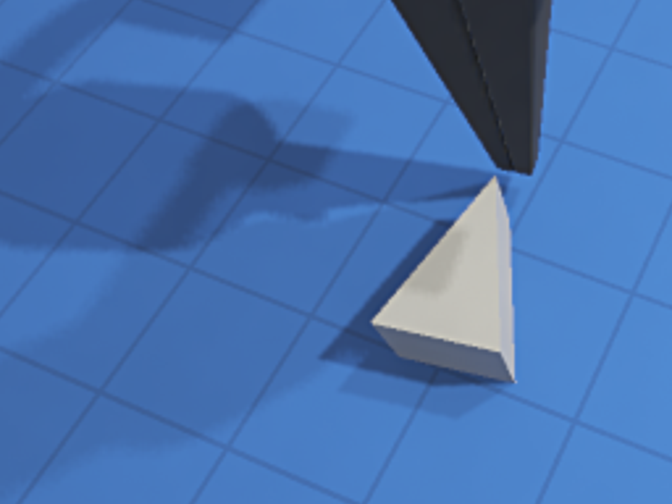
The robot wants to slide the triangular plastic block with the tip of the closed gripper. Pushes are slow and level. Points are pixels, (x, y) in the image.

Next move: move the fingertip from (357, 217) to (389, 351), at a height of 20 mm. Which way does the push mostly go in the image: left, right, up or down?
down

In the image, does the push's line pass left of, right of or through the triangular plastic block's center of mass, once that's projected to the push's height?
Left of it

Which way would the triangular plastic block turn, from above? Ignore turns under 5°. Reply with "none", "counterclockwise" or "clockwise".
counterclockwise
